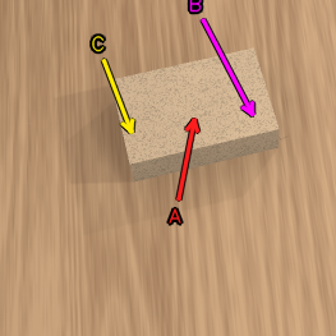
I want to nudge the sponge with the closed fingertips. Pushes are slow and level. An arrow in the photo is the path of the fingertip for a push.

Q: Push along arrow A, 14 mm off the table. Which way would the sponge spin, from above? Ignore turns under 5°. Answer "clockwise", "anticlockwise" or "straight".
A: straight
